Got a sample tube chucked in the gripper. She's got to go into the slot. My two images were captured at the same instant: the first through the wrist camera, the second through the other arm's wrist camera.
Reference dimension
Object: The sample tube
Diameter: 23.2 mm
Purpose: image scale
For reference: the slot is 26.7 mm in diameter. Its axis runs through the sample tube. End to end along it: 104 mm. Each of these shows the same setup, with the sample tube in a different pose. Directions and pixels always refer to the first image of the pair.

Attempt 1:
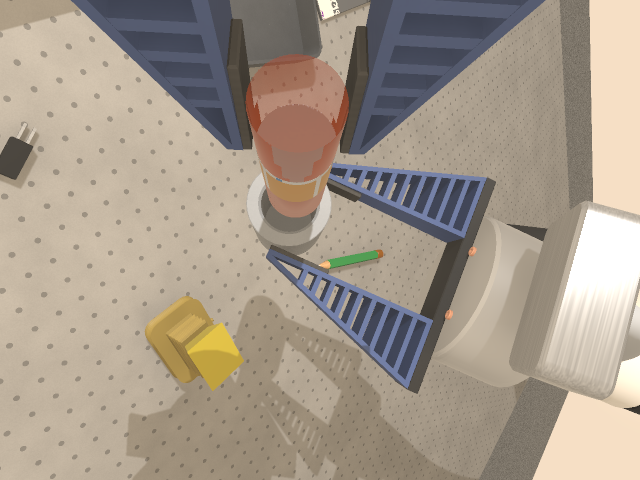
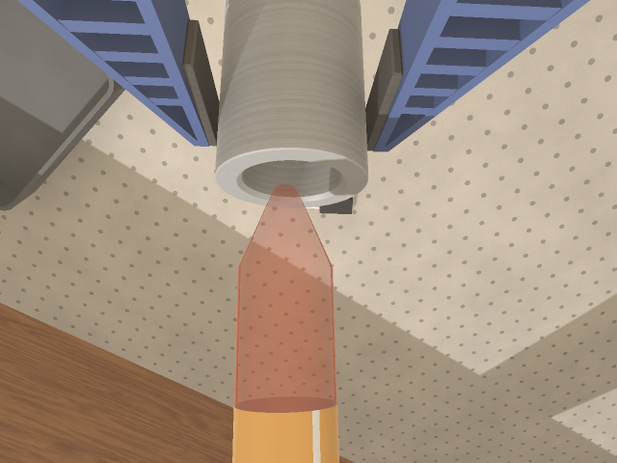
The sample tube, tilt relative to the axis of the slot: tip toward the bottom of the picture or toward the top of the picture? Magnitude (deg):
1° up
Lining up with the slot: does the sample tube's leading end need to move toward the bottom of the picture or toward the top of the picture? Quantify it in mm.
0.7 mm down
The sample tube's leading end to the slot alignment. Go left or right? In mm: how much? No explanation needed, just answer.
2.7 mm left

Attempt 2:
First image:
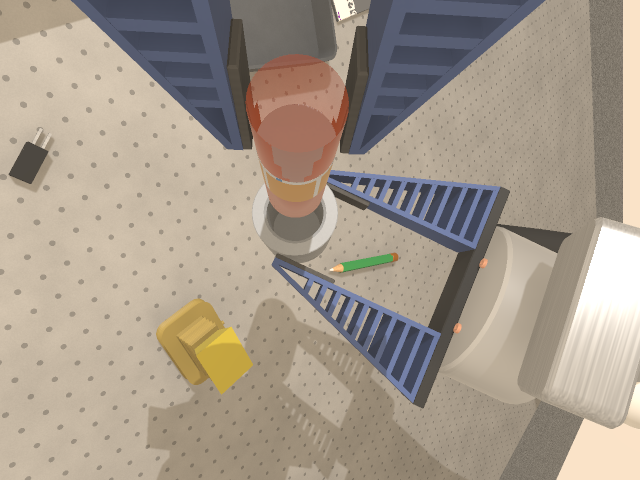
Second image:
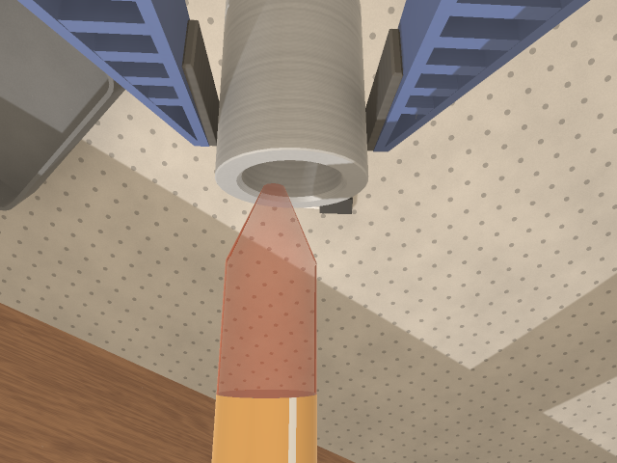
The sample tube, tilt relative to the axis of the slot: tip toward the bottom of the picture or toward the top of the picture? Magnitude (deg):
0°
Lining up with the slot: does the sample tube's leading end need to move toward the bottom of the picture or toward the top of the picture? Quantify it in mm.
5.3 mm down

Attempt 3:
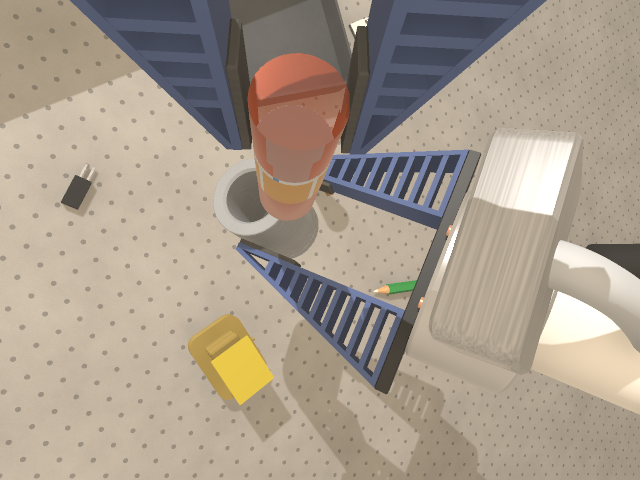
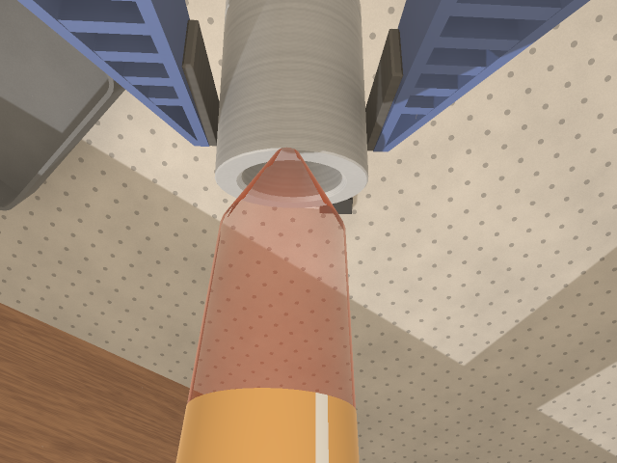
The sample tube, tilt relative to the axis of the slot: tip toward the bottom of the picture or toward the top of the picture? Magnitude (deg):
7° up
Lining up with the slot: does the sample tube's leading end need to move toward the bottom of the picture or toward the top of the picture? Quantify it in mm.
7.4 mm up
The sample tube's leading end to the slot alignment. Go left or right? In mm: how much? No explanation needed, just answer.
19.2 mm left

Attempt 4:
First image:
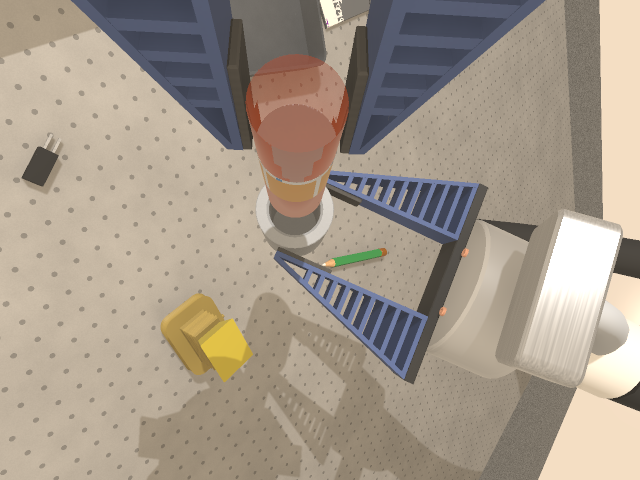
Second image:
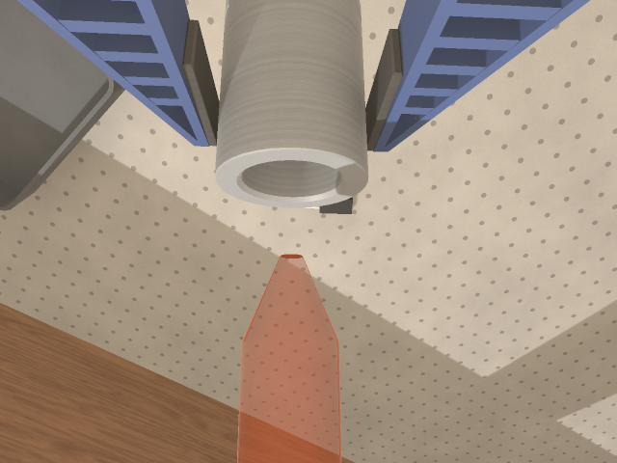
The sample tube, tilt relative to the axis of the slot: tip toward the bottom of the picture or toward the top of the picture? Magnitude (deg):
0°
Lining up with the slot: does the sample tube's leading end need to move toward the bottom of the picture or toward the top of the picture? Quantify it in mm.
0.0 mm
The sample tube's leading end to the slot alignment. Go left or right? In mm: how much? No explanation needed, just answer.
0.0 mm
